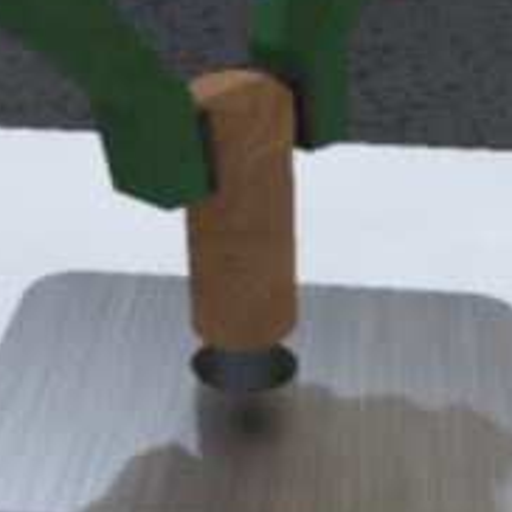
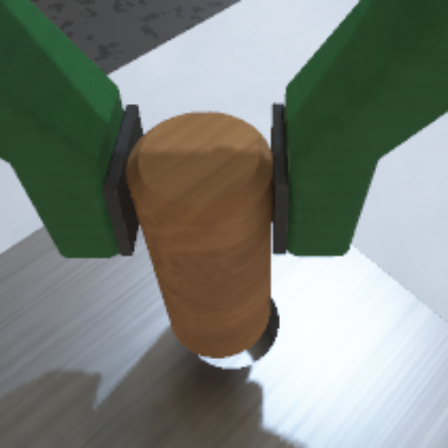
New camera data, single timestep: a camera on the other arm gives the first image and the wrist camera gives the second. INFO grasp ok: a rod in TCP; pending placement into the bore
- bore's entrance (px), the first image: (244, 364)
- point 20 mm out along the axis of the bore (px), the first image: (246, 276)
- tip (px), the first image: (245, 329)
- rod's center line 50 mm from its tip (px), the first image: (234, 95)
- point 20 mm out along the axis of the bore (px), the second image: (235, 277)
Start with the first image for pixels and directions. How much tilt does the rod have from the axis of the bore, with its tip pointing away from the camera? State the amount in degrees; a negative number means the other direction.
3
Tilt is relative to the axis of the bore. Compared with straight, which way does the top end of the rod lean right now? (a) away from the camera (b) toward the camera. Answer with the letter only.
b
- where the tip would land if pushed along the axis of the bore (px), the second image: (219, 332)
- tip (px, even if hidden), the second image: (220, 312)
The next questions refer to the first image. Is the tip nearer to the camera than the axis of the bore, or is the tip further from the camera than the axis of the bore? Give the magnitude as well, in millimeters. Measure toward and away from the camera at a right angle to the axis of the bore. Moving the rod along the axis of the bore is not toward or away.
nearer, 4.0 mm
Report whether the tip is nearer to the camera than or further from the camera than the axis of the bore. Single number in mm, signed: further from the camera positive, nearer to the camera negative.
-4.0
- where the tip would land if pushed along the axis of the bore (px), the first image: (244, 374)
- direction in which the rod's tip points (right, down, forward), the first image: [0.01, 0.87, 0.49]
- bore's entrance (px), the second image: (231, 319)
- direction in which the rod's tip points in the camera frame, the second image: [0.01, 0.65, 0.76]
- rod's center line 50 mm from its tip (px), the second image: (199, 160)
